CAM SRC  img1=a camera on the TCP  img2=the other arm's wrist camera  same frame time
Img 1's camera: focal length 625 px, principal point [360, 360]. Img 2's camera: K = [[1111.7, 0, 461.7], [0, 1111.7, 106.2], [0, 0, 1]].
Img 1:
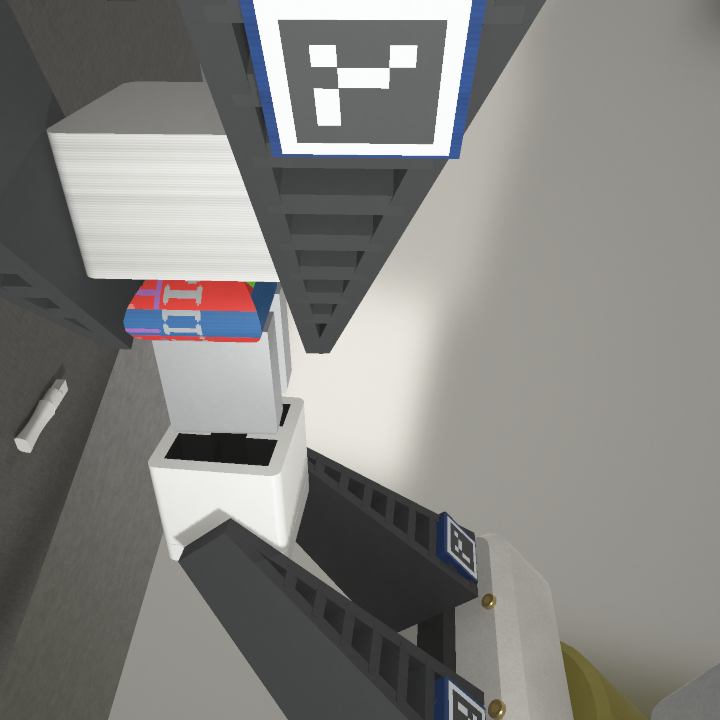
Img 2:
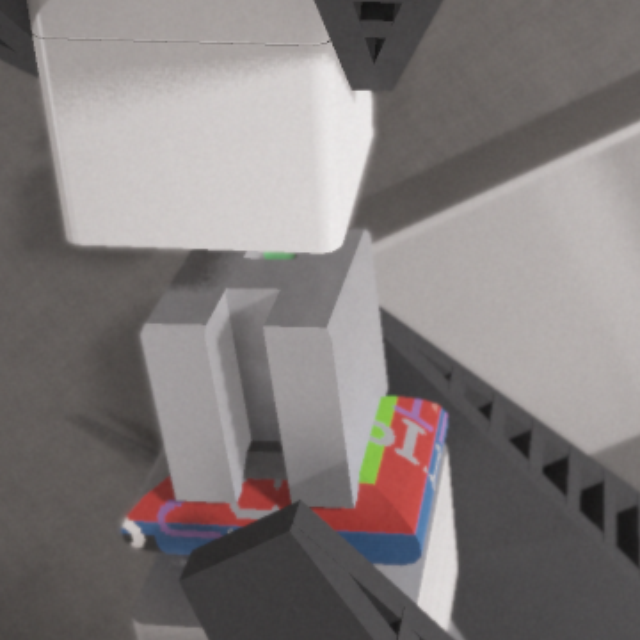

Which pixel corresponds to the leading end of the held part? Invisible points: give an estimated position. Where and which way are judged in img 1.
[236, 401]
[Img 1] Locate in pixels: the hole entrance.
[231, 429]
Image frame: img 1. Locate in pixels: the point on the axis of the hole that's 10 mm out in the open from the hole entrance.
[226, 394]
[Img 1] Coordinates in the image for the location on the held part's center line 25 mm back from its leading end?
[222, 304]
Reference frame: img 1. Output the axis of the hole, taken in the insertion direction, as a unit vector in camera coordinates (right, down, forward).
[0.00, 0.86, 0.51]
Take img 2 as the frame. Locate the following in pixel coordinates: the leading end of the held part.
[261, 273]
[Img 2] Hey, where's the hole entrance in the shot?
[232, 180]
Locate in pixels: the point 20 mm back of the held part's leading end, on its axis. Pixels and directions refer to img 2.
[282, 406]
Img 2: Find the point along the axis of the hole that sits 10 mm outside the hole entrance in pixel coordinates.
[239, 251]
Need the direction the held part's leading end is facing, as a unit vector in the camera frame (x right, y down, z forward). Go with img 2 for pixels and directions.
[-0.06, -0.91, -0.41]
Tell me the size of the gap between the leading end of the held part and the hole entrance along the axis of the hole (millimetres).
10.7
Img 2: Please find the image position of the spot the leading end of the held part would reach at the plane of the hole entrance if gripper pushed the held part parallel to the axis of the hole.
[255, 195]
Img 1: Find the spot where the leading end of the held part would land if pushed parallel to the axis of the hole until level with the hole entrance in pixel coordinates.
[241, 439]
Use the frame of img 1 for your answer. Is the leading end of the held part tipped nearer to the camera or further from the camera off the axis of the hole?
further
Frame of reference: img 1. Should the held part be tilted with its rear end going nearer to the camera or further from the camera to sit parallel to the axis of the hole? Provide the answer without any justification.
further
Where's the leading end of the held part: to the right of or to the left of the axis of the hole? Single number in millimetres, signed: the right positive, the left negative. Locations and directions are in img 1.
2.0
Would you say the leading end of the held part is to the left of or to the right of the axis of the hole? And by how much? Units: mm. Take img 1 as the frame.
2.0 mm right
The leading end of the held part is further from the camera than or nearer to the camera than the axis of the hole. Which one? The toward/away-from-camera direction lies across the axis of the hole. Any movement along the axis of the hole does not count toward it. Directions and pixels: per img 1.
nearer
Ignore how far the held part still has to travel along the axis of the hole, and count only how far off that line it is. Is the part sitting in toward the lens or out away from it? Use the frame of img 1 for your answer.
in
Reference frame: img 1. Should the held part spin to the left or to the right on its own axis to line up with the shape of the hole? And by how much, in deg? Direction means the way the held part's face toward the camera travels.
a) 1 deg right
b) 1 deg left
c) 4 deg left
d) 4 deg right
c
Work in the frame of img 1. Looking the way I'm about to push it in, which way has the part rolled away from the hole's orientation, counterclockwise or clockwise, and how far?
Counterclockwise, 4°.
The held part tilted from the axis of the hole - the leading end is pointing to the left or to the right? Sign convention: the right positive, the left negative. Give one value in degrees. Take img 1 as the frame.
1
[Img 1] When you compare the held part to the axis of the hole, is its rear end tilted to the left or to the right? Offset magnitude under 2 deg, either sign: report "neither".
neither
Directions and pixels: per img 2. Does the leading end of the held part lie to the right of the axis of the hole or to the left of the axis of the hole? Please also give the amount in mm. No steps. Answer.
2.4 mm right
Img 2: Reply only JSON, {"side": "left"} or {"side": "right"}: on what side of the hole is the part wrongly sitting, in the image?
{"side": "right"}
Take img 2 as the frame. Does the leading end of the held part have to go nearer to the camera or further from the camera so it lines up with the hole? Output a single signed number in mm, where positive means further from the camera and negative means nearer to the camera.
4.2
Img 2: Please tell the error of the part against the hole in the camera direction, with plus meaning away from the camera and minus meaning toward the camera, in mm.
-4.2 mm
